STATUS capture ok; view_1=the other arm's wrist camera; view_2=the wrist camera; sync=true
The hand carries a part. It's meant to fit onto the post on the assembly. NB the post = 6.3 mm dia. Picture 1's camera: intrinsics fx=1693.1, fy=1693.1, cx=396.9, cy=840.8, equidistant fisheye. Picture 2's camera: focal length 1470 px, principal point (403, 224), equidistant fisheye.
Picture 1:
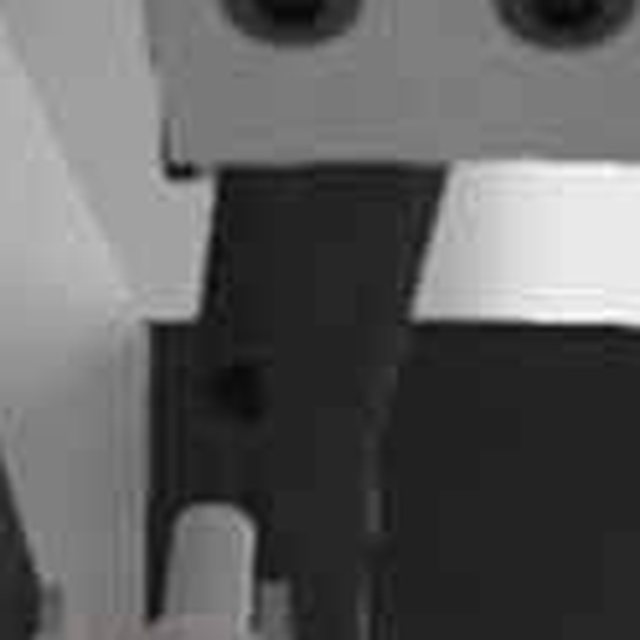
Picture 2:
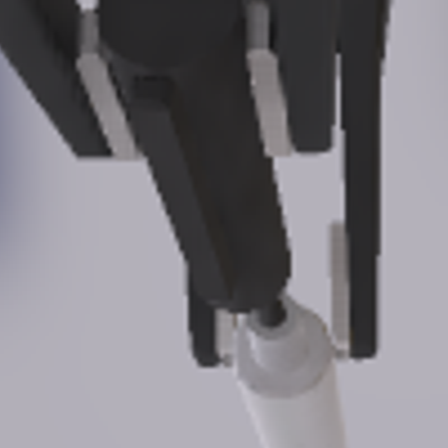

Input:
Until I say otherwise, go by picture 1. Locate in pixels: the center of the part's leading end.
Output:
(248, 391)

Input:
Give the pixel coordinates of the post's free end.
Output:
(222, 450)

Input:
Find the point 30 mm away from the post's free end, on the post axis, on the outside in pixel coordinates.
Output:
(248, 199)

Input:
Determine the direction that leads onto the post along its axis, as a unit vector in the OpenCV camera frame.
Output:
[-0.01, 0.88, -0.48]

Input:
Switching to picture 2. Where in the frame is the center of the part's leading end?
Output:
(242, 266)

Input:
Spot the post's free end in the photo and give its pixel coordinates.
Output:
(265, 289)

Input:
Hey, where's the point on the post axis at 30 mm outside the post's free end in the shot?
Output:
(232, 162)

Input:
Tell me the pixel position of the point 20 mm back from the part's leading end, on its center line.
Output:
(217, 181)

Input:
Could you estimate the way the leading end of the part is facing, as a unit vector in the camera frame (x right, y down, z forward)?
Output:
[0.00, 0.38, 0.93]

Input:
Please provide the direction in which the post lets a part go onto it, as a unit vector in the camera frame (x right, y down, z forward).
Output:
[0.00, 0.38, 0.93]

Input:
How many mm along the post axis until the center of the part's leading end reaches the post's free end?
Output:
6.1 mm

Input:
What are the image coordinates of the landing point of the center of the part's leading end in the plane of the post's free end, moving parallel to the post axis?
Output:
(248, 288)

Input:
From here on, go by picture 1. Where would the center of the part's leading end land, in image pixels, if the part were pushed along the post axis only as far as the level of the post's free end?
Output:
(243, 448)

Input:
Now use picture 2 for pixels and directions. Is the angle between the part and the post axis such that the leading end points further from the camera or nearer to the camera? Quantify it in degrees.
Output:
0.0°

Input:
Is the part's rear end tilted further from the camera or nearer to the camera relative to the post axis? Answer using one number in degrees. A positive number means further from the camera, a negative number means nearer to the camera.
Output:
0.0
